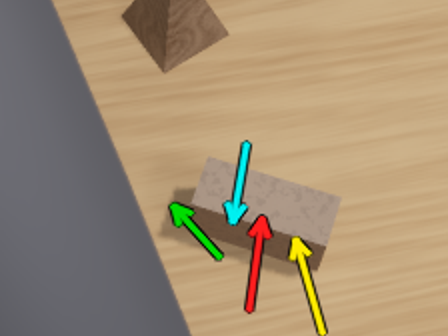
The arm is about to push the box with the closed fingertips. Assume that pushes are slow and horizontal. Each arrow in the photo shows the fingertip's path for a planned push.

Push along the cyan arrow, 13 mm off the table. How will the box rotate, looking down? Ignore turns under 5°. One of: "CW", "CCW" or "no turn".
CCW
